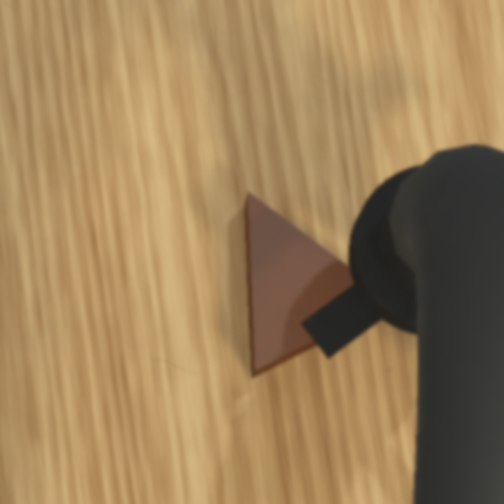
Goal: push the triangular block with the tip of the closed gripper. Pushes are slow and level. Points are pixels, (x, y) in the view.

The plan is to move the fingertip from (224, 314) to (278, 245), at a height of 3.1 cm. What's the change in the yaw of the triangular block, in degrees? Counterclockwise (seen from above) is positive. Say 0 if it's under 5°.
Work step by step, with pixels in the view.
In the view, it goes mostly up.
The center of mass is at (295, 292). Projected to the push's height, it's at (298, 287).
The push's line passes left of the center of mass.
Pushing up, left of the center of mass, turns it clockwise.
Answer: -24
